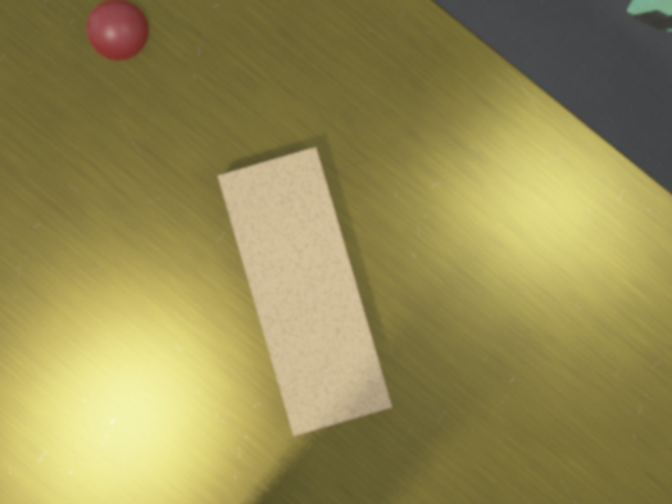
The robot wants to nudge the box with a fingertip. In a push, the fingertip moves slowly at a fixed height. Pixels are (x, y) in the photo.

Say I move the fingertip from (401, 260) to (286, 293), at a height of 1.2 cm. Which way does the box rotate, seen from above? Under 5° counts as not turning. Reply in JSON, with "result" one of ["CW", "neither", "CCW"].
{"result": "neither"}
